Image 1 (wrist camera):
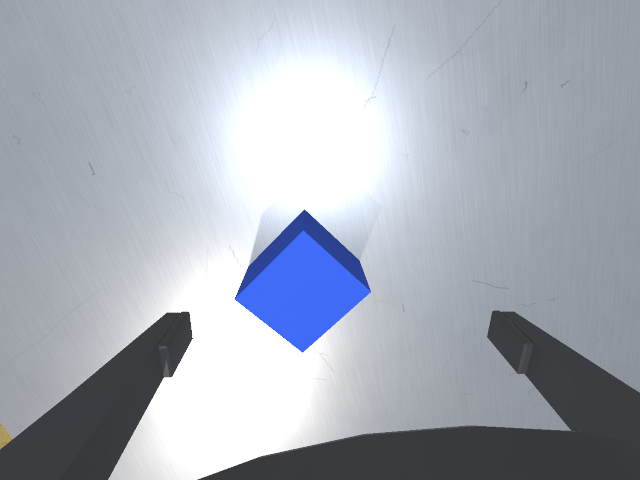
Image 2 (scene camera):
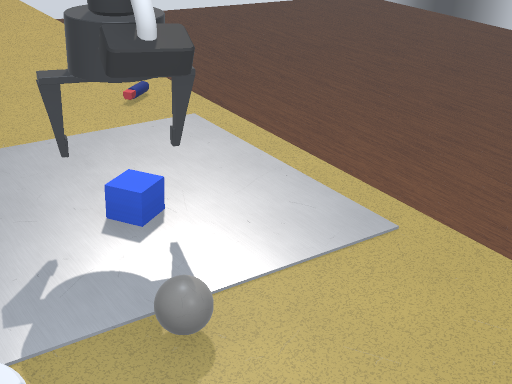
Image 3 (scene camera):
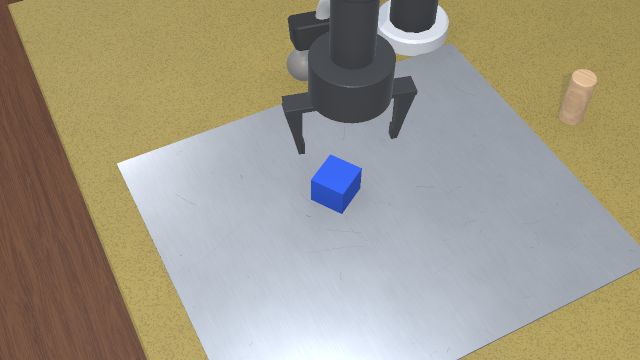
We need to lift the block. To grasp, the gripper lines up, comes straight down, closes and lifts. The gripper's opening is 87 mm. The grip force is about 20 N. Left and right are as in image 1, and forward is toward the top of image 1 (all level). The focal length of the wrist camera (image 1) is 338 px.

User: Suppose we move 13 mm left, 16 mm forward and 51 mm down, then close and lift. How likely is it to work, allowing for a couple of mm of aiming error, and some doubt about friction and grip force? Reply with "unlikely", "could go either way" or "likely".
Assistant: unlikely

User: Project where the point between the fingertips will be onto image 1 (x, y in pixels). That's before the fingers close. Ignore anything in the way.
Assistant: (300, 223)
